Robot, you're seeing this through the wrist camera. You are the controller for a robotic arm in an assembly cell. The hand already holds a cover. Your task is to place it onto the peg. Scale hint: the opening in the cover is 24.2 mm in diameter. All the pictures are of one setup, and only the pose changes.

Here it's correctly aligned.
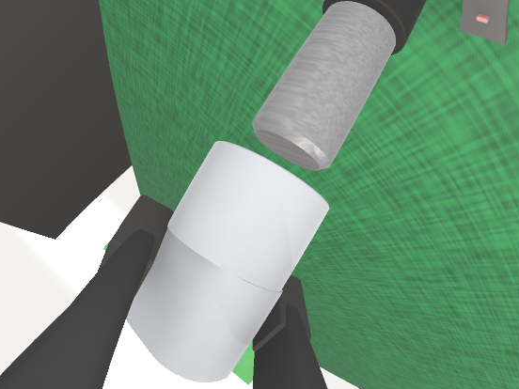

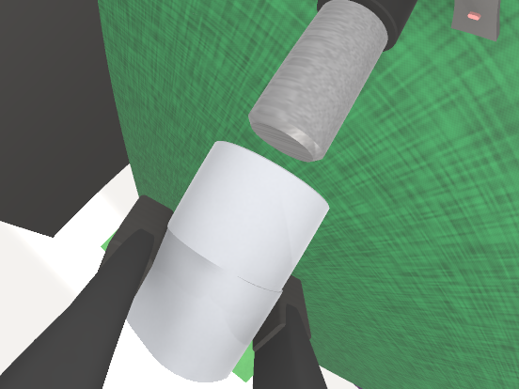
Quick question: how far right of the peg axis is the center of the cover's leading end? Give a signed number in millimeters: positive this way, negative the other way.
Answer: 2
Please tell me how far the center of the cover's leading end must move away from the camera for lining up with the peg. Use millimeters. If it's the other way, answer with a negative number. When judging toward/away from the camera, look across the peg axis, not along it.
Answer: 3
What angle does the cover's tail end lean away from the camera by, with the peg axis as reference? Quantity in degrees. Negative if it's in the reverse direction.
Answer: 0
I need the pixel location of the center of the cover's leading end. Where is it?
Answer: (272, 175)

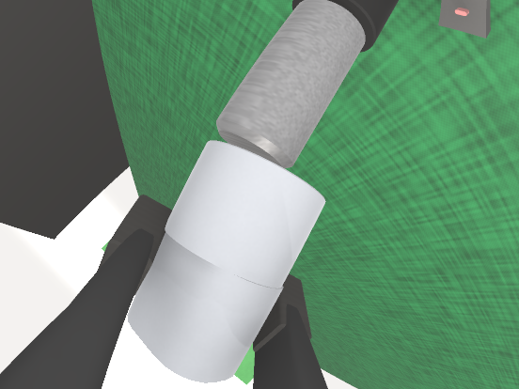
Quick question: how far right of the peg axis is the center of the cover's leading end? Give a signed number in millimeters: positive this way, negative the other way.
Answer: 6
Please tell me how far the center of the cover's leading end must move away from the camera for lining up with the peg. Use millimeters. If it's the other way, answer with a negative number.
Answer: 2
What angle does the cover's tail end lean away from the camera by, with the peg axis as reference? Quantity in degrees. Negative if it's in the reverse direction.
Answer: 0
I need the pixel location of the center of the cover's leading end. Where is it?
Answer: (266, 172)

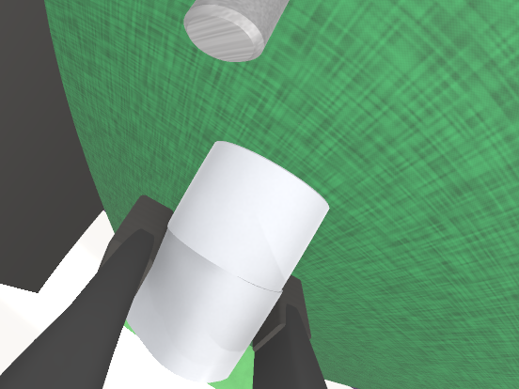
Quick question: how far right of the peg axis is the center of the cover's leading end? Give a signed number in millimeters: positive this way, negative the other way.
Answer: 26
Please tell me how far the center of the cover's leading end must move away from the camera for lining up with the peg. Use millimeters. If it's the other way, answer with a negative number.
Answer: -5
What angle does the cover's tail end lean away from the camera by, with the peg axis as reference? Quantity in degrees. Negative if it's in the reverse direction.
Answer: 8
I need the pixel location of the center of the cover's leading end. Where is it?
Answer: (272, 175)
